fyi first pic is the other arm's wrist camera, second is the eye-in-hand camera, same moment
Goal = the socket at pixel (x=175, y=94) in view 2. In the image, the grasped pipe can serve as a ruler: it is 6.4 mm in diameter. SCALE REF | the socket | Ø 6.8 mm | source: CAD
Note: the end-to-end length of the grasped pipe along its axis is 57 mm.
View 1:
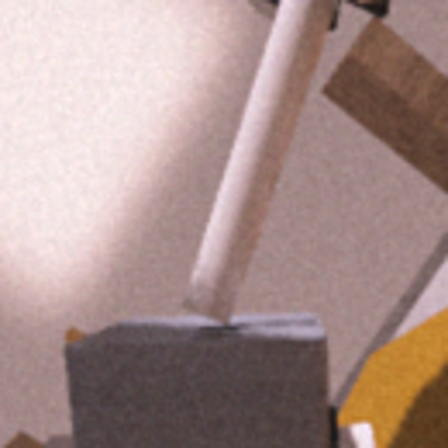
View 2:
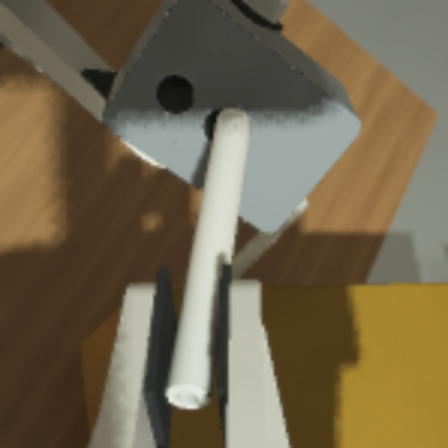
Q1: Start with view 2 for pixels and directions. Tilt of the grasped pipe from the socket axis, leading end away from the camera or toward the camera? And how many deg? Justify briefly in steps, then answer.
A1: If it were straight, the grasped pipe would be seen about 20° from end-on
It's seen about 41° from end-on
Its tail end leans 41 - 20 = 21° away from the camera, so its leading end points toward the camera
Answer: Toward, 21 degrees
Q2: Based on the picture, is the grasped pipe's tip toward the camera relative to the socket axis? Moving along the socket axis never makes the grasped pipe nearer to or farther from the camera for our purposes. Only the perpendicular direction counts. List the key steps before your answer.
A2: View 2: leading end at (233,122), socket at (175,94)
View 1: leading end at (205,317), socket at (217,335)
Let g be the gap along the axis, d the offset away from view 2's camera, and s the offset to the right in view 2
s ≈ 10.4 mm
In view 2 it looks 3.1 mm out along the axis: 0.31 g + 0.94 d - 0.12 s = 3.1
In view 1 it looks 2.3 mm out along the axis: 1.0 g + 0.04 d + 0.08 s = 2.3
Solving: g = 1.3 mm, d = 4.2 mm
Answer: No
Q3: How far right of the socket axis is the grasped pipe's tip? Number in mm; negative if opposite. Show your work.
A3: Leading end at (233,122), socket at (175,94)
Gap along the axis ≈ 1.3 mm
Pushed straight in, it lands at (233,120)
Its miss has a component of 58.4 px right
Scale that way ≈ 5.61 px/mm
Offset = 58.4 / 5.61 = 10.4 mm
Answer: 10.4
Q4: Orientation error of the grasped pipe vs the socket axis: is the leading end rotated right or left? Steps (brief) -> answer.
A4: Leading end at (233,122)
50 mm back along its center line: (194,358)
If it were straight, that would be at (244,263)
The difference has a component of 46.9 px left
At about 7.5 px/mm, that's 46.9 / 7.5 = 6.3 mm
Its tail end leans asin(6.3 / 50) = 7° that way, so its leading end points right
Answer: Right
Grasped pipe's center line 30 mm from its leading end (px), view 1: (284,78)
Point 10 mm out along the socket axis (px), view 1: (212,244)
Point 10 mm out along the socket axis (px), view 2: (173,114)
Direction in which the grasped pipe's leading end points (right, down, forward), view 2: [0.08, -0.84, 0.54]
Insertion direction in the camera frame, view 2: [-0.07, -0.59, 0.80]
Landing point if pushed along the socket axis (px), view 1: (205,327)
